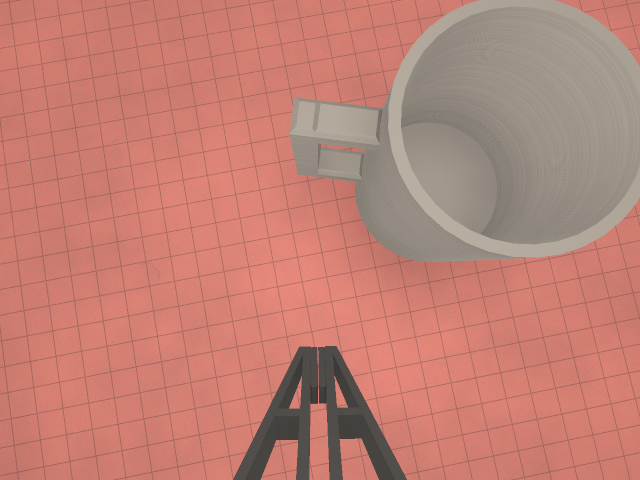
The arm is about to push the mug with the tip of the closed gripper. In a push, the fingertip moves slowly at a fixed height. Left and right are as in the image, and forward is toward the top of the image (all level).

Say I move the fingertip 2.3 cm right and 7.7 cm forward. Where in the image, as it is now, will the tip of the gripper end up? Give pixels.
[389, 107]

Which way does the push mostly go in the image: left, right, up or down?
up

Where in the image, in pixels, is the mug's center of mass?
[439, 168]

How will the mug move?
It slides, and turns clockwise by about 25° (seen from above).
